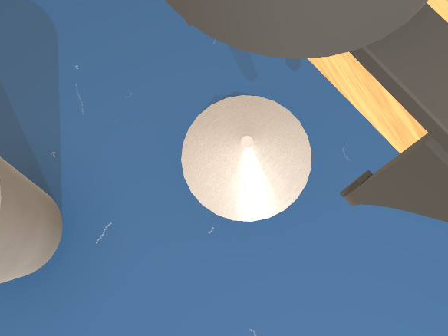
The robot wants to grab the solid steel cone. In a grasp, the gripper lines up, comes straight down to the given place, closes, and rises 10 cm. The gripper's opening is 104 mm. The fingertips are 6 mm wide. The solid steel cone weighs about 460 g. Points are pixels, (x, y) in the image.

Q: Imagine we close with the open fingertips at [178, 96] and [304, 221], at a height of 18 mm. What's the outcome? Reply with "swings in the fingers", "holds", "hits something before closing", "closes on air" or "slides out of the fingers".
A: slides out of the fingers
